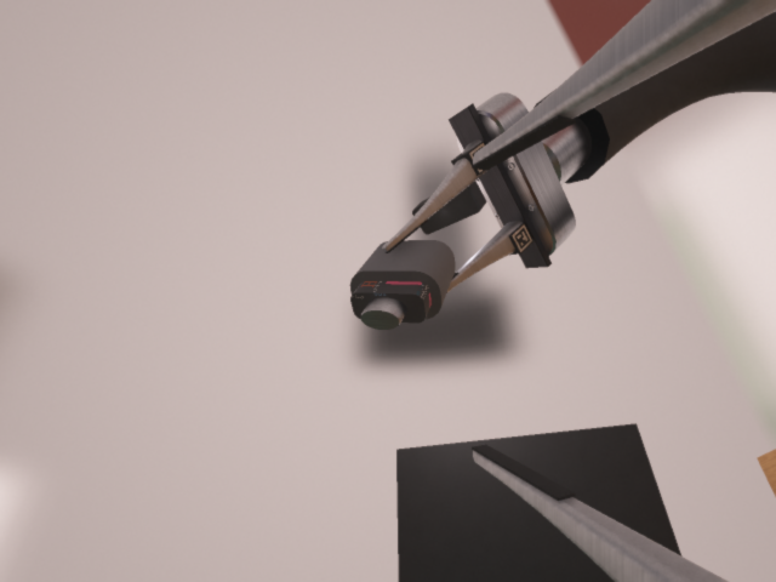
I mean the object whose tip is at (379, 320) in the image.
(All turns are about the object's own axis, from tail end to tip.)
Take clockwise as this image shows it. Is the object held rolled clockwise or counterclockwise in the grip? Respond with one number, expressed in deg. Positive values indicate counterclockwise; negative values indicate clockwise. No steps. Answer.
-25

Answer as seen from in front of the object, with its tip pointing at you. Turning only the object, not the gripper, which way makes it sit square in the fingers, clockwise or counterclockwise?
counterclockwise
